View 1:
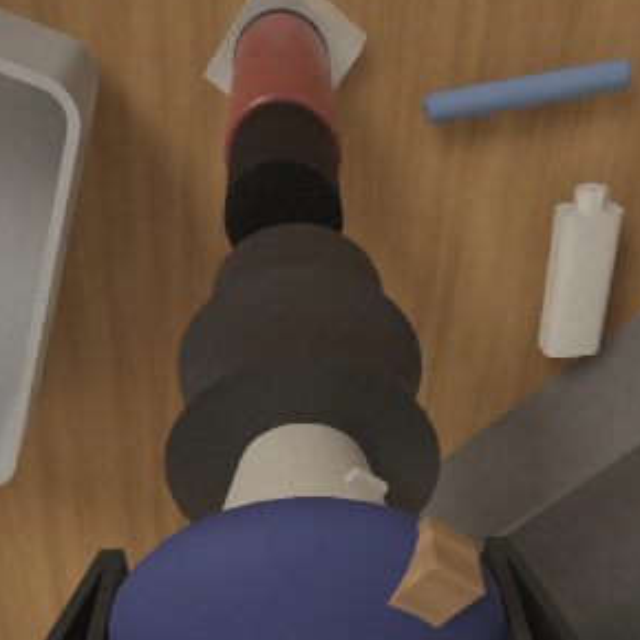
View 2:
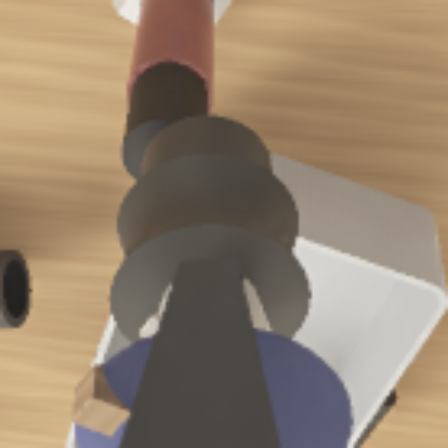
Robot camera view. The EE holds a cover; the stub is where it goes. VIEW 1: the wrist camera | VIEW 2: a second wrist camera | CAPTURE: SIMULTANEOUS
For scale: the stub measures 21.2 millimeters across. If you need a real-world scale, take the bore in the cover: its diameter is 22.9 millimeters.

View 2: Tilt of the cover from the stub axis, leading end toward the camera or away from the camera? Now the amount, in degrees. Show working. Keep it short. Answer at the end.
Leading end at (206, 170)
30 mm back along its center line: (209, 254)
If it were straight, that would be at (204, 254)
The difference has a component of 0.3 px toward the camera
At about 3.64 px/mm, that's 0.3 / 3.64 = 0.1 mm
Its rear end leans asin(0.1 / 30) = 0° that way
Answer: 0 degrees
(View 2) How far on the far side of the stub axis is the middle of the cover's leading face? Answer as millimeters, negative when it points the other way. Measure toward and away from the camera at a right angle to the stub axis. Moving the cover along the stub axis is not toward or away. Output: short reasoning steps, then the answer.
View 2: leading end at (206, 170), stub at (164, 156)
View 1: leading end at (298, 304), stub at (283, 221)
Let g be the gap along the axis, d the offset away from view 2's camera, and s the offset to the right in view 2
s ≈ 10.3 mm
In view 2 it looks 2.4 mm out along the axis: 0.57 g + 0.82 d - 0.04 s = 2.4
In view 1 it looks 2.4 mm across the axis (right is positive): -0.99 d - 0.11 s = 2.4
Solving: g = 10.1 mm, d = -3.6 mm
Answer: -3.6
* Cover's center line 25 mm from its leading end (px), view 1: (300, 390)
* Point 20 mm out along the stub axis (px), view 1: (284, 276)
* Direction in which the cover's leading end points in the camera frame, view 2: [-0.03, -0.65, 0.76]
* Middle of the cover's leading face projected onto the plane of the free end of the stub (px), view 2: (207, 146)
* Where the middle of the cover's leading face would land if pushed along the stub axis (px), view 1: (297, 276)
